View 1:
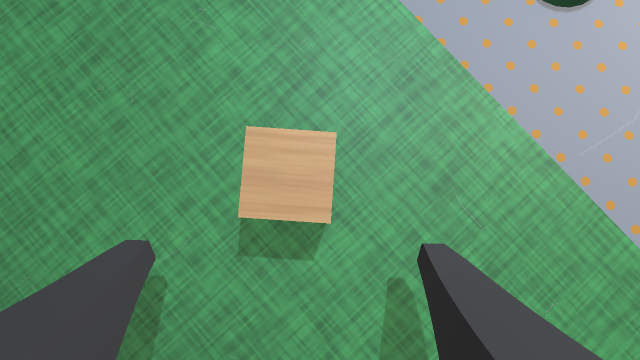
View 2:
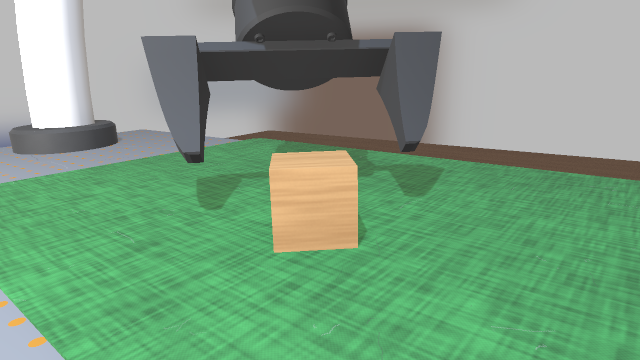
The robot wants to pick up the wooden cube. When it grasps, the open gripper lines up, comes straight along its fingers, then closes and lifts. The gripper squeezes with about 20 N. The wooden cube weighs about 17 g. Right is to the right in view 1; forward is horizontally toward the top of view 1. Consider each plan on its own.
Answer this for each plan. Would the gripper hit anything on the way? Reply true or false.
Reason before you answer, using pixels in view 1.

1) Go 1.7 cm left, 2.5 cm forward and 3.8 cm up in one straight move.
Path of the gripper's tip: (286, 249) to (193, 157)
Height above the table: 2.8 cm to 6.6 cm
Nothing is in the way.
Answer: false

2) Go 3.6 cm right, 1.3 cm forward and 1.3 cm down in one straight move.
Path of the gripper's tip: (286, 249) to (385, 211)
Height above the table: 2.8 cm to 1.5 cm
After 3.4 cm, a finger hits the wooden cube at (248, 215).
Answer: true
